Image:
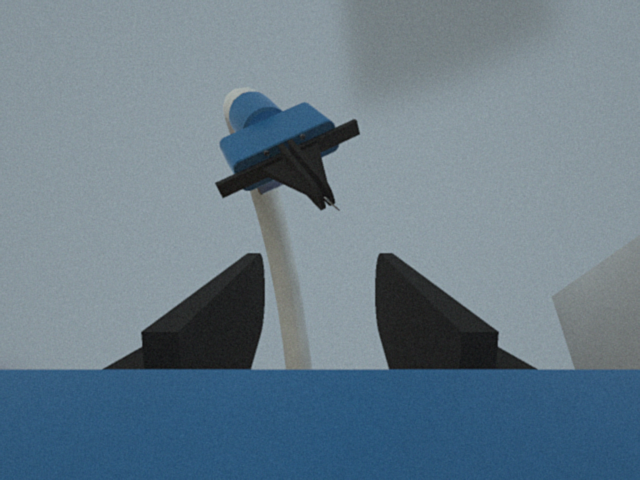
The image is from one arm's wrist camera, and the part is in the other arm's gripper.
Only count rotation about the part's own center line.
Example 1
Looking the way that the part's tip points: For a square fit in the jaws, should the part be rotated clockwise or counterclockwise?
Counterclockwise
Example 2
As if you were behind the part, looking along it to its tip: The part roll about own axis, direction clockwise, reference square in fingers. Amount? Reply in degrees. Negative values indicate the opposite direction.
23
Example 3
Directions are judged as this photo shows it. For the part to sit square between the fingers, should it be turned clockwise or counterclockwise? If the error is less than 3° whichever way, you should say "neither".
Clockwise
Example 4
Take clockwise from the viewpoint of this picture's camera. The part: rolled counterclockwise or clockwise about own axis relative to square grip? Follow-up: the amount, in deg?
23° counterclockwise
